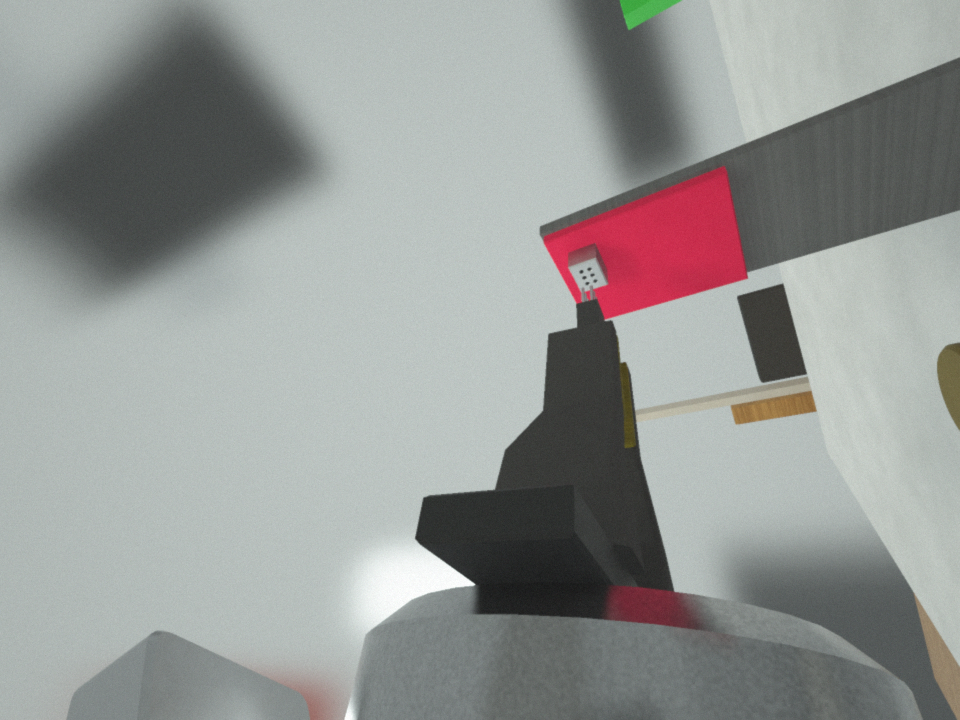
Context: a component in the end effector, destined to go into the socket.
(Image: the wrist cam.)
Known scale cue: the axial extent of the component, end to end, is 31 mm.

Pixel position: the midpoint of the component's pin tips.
[589, 293]
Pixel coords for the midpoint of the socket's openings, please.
[588, 276]
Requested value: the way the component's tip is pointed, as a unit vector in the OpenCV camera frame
[0.08, -0.81, 0.58]
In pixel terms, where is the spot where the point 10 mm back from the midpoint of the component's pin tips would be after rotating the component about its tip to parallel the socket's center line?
[590, 316]
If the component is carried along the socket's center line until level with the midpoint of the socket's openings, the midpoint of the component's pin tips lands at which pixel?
[588, 276]
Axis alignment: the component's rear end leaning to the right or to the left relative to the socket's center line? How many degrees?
Right, 1 degree
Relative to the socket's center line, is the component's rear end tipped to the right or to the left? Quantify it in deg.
Right, 1 degree
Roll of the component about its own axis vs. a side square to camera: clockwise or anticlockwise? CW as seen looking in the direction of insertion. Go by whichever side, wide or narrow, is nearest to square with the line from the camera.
Anticlockwise
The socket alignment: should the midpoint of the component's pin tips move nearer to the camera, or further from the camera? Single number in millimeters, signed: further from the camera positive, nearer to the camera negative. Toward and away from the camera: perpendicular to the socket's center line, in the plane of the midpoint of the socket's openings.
0
